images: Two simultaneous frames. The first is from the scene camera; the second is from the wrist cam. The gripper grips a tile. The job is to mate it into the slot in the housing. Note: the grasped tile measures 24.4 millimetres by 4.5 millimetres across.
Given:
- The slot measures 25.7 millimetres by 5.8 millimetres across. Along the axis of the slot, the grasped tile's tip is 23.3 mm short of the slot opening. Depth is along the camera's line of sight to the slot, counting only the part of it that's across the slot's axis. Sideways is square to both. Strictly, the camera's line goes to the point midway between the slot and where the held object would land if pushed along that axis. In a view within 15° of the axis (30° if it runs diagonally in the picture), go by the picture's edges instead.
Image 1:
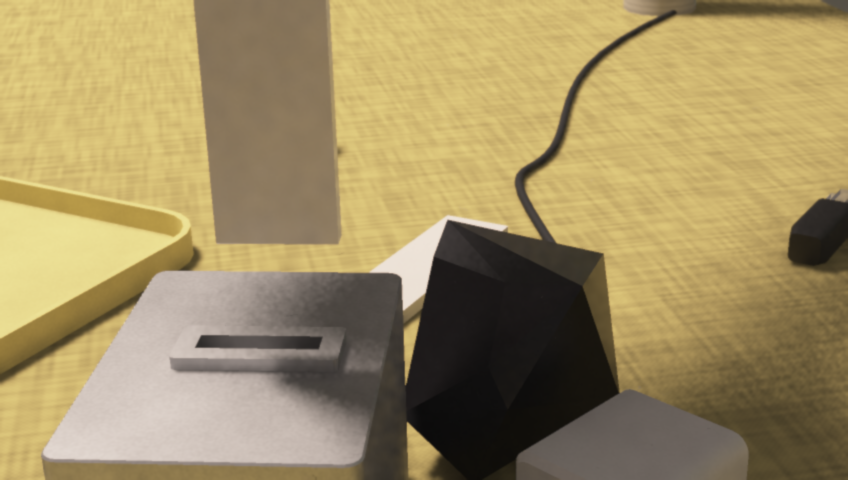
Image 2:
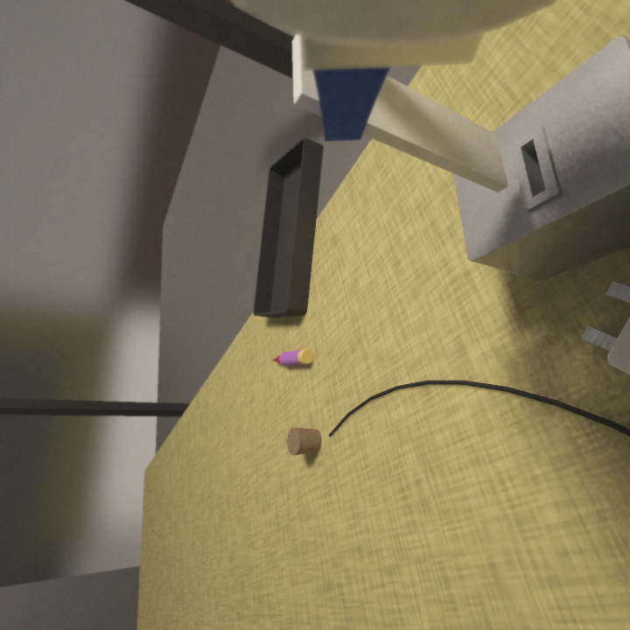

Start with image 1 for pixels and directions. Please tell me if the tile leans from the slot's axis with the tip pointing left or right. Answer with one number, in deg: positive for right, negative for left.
0
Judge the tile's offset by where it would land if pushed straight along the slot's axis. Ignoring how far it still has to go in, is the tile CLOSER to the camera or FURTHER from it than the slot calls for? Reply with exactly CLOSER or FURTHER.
CLOSER
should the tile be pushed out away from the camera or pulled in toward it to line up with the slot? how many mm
pushed out away from the camera, 2.2 mm
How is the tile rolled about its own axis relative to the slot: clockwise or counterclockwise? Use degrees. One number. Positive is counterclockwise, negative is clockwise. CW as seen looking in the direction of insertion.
0
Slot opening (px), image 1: (259, 342)
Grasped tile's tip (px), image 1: (279, 240)
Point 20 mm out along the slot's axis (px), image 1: (251, 253)
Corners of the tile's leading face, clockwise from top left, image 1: (220, 235), (341, 236), (338, 245), (215, 244)
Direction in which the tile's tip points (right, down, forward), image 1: [0.02, 0.92, 0.39]
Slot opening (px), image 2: (532, 167)
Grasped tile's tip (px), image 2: (497, 163)
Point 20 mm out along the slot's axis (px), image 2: (502, 152)
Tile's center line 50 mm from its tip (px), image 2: (401, 116)
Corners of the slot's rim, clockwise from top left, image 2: (520, 147), (532, 138), (545, 189), (532, 197)
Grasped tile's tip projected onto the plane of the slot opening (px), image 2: (533, 180)
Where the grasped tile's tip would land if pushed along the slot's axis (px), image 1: (286, 344)
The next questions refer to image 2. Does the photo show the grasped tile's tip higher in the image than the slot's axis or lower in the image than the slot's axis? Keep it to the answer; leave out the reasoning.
Lower
